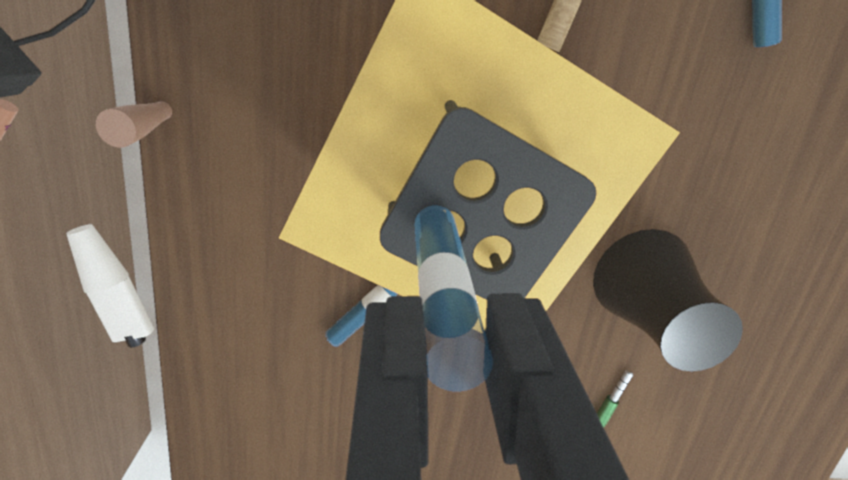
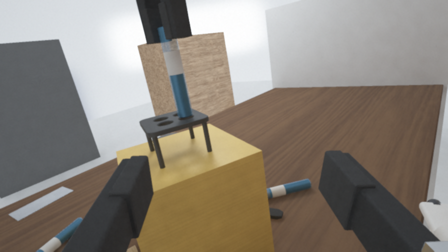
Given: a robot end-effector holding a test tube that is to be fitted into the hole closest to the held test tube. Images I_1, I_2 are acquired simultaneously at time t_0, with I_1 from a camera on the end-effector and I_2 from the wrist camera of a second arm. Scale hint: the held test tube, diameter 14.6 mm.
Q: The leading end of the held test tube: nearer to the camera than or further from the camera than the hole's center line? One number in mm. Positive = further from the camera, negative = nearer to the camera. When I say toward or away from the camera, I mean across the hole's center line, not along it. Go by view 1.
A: -4.5
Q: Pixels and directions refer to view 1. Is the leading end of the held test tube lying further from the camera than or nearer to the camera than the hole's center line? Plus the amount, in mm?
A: Nearer, 4.5 mm
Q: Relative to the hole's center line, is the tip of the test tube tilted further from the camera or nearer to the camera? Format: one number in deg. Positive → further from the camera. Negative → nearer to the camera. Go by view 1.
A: 0
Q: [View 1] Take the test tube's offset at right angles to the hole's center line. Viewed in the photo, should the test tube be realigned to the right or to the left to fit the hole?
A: Right
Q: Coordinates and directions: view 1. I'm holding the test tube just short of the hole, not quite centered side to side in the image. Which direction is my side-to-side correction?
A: Rightward.
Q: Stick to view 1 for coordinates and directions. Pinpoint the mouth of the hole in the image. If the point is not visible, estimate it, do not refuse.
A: (445, 230)
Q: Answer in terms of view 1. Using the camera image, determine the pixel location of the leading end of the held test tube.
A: (434, 223)
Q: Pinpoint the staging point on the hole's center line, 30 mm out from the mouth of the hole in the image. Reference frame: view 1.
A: (452, 266)
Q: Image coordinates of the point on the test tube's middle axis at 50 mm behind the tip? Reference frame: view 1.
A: (446, 292)
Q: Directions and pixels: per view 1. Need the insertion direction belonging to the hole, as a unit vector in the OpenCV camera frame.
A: [-0.04, -0.40, 0.92]
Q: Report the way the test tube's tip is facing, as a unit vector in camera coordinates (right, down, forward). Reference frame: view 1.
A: [-0.04, -0.40, 0.92]
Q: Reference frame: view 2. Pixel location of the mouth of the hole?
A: (186, 117)
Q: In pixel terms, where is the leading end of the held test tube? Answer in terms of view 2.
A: (185, 115)
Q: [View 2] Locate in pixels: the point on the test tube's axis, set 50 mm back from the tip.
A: (174, 63)
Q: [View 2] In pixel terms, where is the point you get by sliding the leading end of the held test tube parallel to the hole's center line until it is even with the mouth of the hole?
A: (186, 118)
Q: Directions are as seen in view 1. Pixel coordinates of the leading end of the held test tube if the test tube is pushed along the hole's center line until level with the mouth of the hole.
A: (434, 220)
